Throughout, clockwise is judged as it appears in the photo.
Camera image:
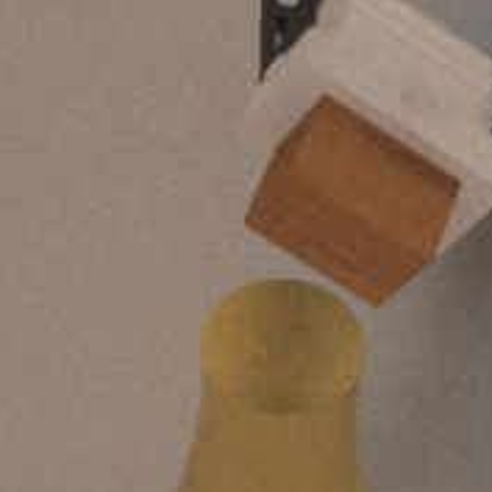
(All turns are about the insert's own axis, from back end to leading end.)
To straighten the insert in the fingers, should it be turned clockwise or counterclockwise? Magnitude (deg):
26.2° counterclockwise
